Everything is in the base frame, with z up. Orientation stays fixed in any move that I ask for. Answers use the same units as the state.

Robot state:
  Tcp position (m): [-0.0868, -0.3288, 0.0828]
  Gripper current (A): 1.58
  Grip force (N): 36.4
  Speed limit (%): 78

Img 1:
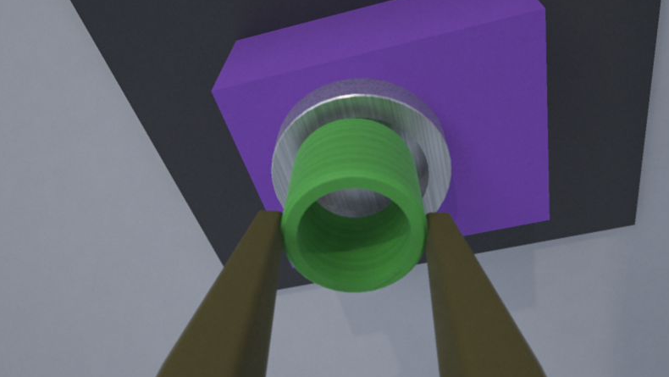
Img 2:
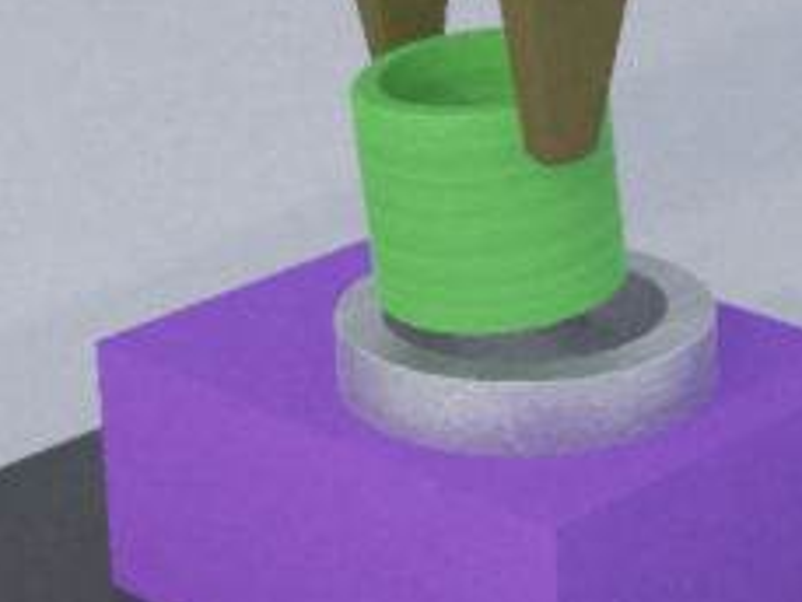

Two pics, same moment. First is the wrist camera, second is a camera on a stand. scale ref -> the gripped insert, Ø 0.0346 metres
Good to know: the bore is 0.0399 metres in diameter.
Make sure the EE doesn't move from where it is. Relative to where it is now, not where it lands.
[0.0000, 0.0000, 0.0000]
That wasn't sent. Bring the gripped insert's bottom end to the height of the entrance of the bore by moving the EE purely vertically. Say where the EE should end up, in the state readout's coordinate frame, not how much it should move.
[-0.0868, -0.3288, 0.0769]
